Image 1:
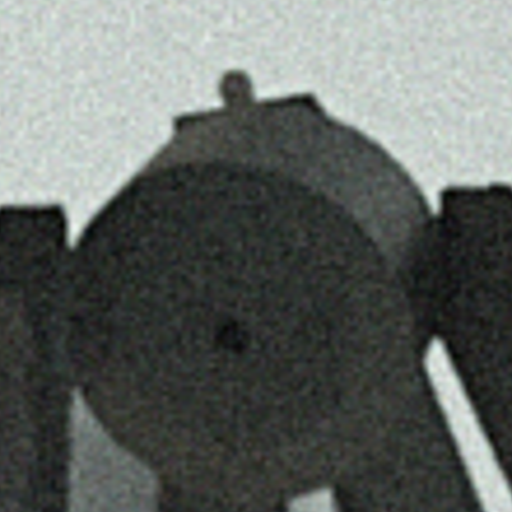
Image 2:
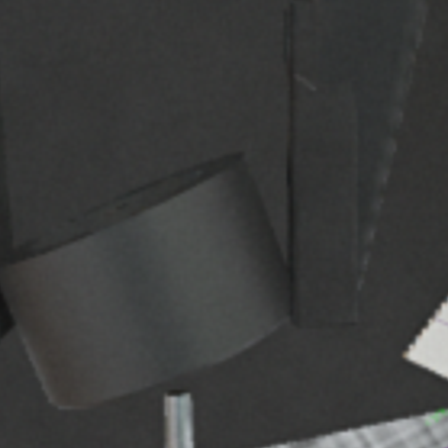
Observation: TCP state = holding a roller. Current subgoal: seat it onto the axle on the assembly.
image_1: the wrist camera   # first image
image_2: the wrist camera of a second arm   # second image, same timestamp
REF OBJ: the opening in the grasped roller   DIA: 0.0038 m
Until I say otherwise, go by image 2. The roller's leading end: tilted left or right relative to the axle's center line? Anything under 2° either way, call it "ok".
Right
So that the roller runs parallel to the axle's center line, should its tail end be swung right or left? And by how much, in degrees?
Right, 19°
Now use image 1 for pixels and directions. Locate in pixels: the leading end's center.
x=280, y=261
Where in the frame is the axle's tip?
x=279, y=243
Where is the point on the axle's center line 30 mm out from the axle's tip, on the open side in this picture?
x=309, y=348
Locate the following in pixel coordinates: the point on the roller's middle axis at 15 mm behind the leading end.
x=242, y=316
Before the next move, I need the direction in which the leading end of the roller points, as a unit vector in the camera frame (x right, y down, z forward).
[0.40, -0.30, 0.87]
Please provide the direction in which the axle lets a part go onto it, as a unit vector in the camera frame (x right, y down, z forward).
[0.09, -0.27, 0.96]
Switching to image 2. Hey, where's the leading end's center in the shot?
x=172, y=353
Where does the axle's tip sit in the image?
x=177, y=392
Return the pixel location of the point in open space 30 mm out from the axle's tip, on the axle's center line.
x=167, y=157
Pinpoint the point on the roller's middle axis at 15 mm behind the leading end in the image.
x=129, y=246
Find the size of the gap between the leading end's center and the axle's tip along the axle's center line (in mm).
5 mm
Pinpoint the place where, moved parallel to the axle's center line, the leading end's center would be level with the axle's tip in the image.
x=174, y=393
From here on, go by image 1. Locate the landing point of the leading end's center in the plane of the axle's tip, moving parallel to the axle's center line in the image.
x=275, y=245
